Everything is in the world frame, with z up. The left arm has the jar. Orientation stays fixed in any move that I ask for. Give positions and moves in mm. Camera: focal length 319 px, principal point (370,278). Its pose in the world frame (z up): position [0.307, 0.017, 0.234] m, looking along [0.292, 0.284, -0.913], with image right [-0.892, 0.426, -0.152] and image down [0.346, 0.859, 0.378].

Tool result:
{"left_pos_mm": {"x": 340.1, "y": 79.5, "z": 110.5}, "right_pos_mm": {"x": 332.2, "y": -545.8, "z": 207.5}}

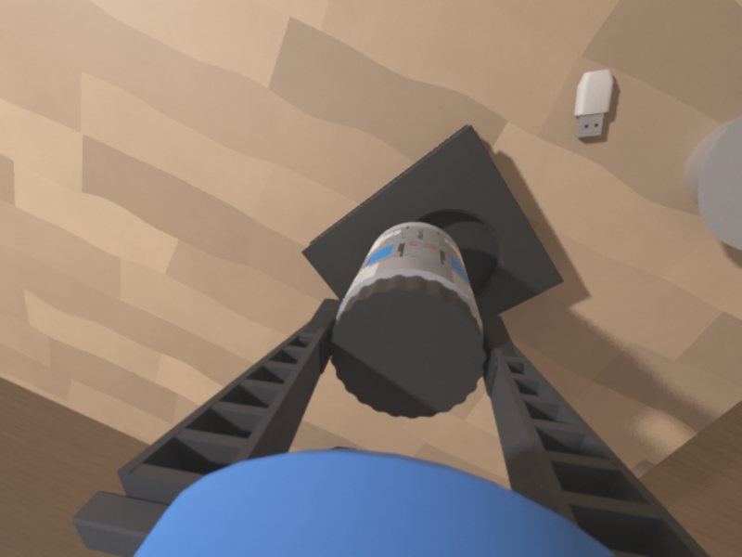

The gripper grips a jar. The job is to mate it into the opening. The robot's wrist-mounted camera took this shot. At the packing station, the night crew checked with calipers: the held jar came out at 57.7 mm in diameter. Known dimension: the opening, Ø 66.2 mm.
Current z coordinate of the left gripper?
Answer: 110.5

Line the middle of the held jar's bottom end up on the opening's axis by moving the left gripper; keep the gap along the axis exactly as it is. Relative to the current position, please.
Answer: {"x": -19.0, "y": 10.6, "z": 0.0}
